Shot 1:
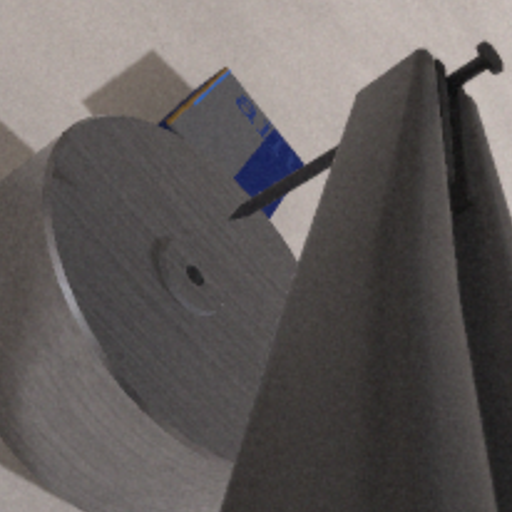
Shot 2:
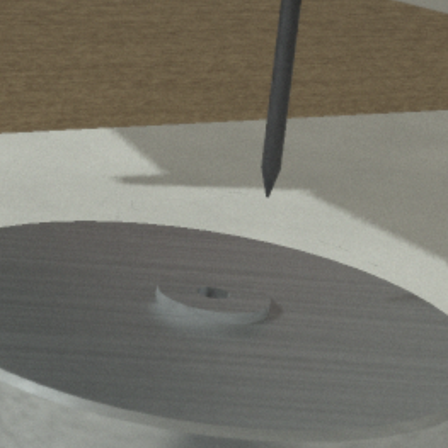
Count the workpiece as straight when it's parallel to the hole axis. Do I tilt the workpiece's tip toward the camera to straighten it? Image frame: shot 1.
Yes.
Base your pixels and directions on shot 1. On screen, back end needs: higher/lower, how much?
Higher, 3°
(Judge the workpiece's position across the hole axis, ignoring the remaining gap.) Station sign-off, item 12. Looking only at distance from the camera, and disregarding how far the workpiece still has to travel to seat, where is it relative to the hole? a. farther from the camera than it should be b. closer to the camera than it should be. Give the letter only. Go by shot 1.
b
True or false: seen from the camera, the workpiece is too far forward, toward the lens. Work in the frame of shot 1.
True
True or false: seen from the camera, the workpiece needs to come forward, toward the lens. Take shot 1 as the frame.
False
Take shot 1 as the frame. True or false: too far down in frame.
False
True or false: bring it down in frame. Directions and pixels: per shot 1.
True
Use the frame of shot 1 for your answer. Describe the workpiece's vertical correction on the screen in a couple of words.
Move it down
